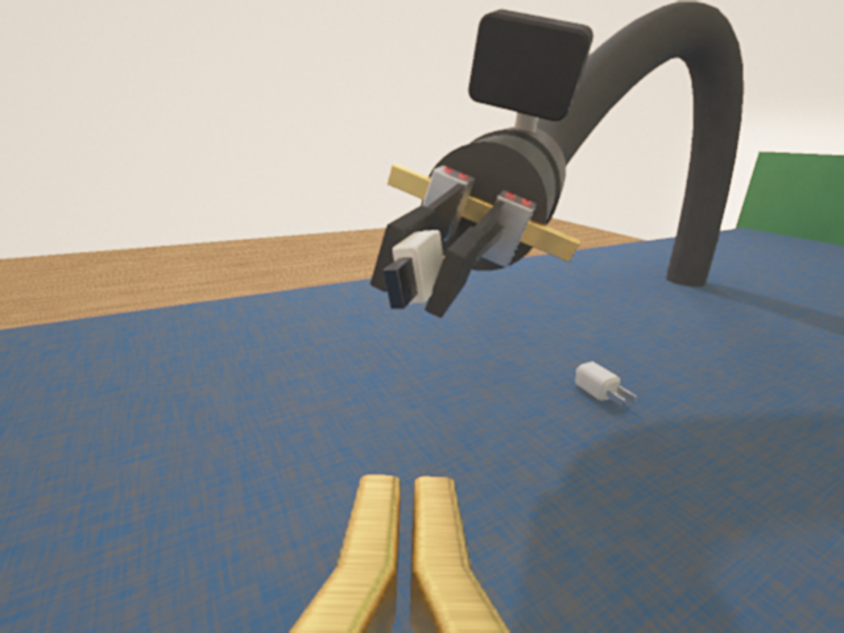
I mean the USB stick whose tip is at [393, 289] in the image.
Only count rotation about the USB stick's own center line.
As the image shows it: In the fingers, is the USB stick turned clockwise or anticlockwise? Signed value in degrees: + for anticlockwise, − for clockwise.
28

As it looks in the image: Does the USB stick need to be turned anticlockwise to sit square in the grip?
No
